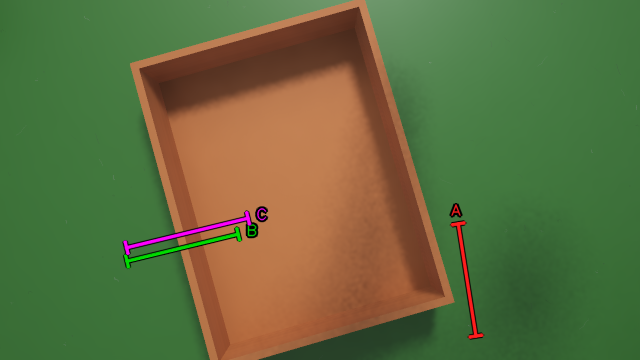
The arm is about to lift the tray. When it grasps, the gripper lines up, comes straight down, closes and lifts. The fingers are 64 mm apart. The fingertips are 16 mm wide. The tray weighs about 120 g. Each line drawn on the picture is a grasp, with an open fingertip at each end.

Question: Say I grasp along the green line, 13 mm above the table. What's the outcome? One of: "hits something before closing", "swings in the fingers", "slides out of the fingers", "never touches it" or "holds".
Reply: holds

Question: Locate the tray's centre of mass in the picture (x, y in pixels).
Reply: (292, 183)
